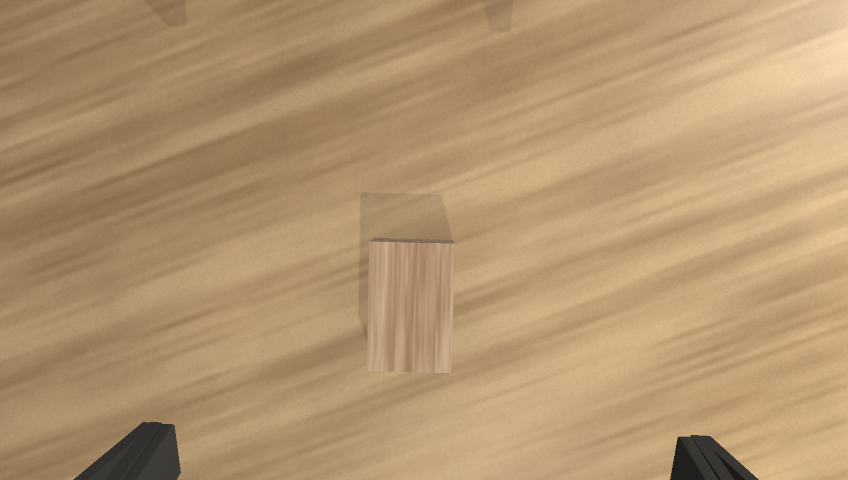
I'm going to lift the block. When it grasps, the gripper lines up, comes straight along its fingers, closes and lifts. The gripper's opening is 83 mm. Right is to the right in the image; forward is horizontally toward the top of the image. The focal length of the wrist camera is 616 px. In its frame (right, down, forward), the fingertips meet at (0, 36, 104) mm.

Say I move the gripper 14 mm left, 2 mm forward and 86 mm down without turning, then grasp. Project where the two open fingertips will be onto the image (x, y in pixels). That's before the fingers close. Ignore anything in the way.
(247, 327) and (517, 333)

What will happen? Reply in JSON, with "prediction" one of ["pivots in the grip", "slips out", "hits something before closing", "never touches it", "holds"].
{"prediction": "never touches it"}

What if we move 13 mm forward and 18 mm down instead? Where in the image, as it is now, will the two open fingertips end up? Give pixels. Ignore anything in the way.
(214, 348) and (638, 358)
